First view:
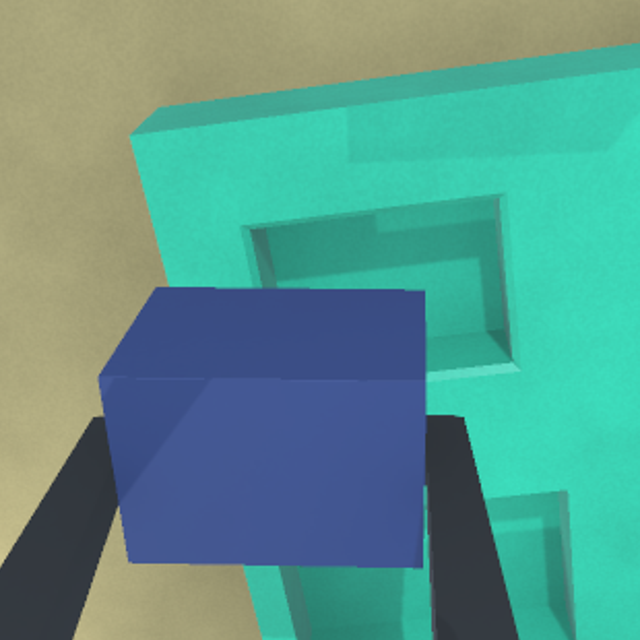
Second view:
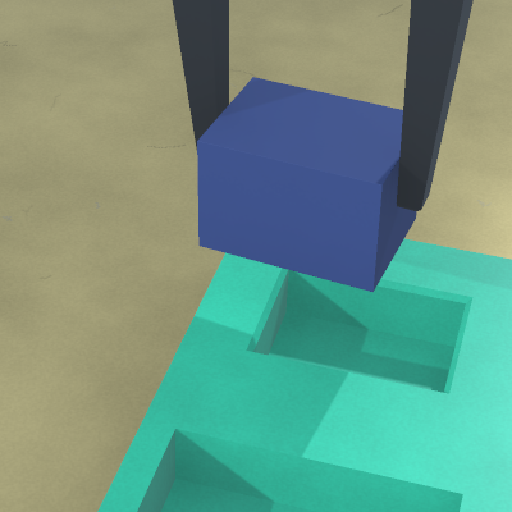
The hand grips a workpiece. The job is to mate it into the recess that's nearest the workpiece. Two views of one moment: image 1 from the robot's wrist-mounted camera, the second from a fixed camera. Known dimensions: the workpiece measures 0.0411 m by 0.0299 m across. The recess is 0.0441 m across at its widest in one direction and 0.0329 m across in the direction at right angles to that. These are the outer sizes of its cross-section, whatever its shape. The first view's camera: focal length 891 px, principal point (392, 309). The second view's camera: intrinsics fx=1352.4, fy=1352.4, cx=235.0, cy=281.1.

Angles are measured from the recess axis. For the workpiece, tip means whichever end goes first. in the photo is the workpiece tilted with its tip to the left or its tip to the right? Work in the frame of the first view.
right

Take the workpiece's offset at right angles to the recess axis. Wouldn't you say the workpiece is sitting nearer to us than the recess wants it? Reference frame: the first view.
No

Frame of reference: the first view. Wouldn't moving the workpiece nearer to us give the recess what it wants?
Yes

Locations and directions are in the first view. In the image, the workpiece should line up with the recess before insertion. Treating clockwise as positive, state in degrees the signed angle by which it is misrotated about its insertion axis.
+8°

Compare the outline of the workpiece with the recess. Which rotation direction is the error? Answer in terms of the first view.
Clockwise

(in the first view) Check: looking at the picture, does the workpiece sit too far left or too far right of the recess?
Too far left

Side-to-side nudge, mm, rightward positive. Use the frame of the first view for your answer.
14 mm

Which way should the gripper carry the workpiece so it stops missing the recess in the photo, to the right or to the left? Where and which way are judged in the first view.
It should carry it to the right.
